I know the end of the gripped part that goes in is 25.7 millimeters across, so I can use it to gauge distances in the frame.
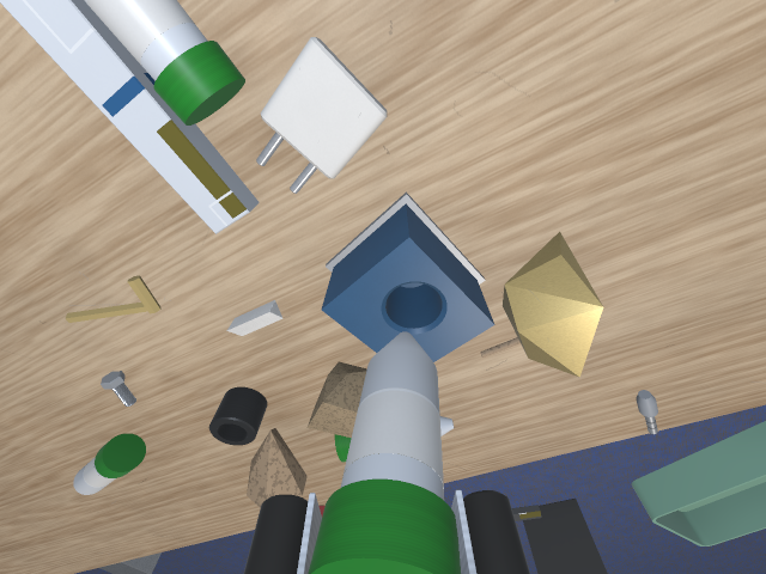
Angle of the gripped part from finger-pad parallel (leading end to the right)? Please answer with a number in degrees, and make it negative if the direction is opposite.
6
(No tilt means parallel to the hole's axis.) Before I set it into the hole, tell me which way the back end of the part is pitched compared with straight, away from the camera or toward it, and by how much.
Toward the camera by 7°
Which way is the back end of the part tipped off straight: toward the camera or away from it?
The back end is tipped toward the camera.
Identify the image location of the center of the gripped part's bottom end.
(405, 338)
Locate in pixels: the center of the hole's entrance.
(414, 309)
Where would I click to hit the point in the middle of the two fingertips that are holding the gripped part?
(385, 511)
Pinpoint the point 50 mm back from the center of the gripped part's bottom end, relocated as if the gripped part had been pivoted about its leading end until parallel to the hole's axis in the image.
(410, 449)
